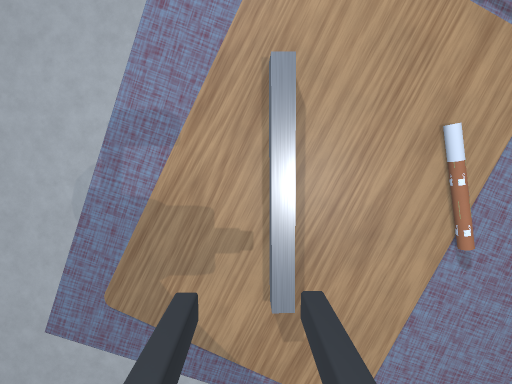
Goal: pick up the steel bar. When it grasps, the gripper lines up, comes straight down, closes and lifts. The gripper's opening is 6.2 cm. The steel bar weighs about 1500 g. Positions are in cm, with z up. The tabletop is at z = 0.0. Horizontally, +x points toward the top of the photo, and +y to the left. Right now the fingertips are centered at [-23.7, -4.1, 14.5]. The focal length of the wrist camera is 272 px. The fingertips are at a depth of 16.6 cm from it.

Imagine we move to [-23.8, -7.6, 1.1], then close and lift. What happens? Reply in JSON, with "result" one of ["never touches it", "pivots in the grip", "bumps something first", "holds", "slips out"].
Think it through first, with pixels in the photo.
Open fingertips: [253, 244] and [309, 244]
Their height above the table: 1.1 cm
Way in: clear.
The fingers overlap it by 2.0 cm from their tips.
Width at the pads: 2.4 cm
Once gripped, the pads press on it head-on.
Weight: about 1500 g
Center of mass: [281, 187], 6.4 cm horizontally from the middle of where it's gripped
That's more twist than the pads can resist.
Answer: {"result": "pivots in the grip"}

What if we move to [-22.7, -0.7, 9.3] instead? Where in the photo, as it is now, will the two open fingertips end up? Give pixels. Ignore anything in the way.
[167, 261] and [245, 260]

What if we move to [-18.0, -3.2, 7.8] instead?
[201, 200] and [275, 200]
